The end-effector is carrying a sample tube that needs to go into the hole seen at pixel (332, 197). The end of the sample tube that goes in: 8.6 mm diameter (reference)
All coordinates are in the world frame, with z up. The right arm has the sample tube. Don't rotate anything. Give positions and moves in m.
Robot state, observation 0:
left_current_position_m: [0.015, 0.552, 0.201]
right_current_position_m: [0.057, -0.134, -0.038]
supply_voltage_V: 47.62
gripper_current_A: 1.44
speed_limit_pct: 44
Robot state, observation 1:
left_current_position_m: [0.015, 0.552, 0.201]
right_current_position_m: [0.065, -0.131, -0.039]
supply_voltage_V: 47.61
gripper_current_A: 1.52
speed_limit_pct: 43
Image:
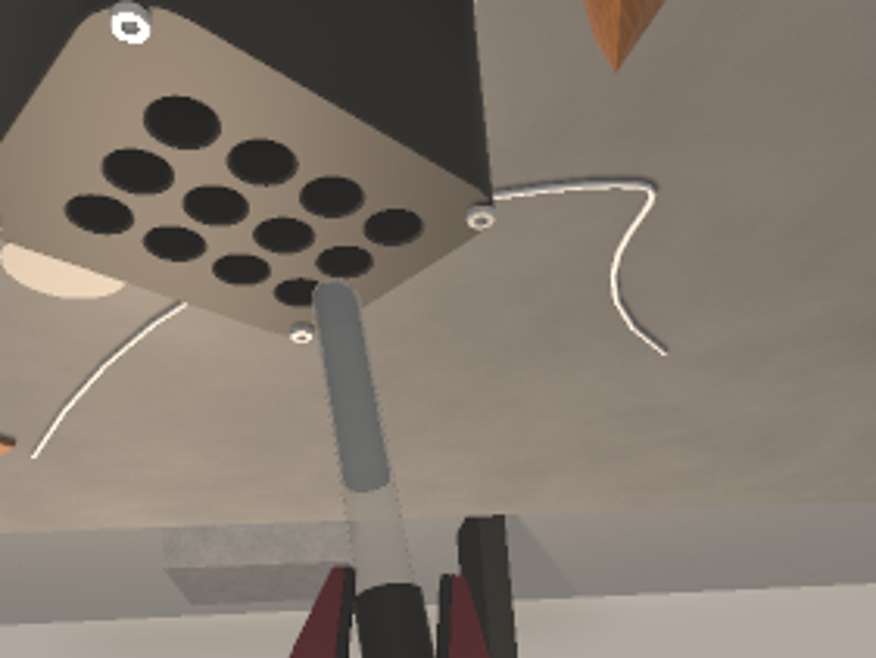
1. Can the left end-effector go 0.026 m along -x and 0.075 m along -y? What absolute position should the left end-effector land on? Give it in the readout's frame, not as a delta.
[-0.011, 0.477, 0.201]

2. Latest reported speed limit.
43%

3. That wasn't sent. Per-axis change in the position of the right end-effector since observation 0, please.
[0.008, 0.003, -0.001]

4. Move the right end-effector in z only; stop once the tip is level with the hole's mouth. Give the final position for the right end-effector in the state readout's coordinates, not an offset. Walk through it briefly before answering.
Now at [0.065, -0.131, -0.039]
Move by [0.000, 0.000, -0.024]
x: 0.065 + 0.000 = 0.065
y: -0.131 + 0.000 = -0.131
z: -0.039 - 0.024 = -0.063
Answer: [0.065, -0.131, -0.063]
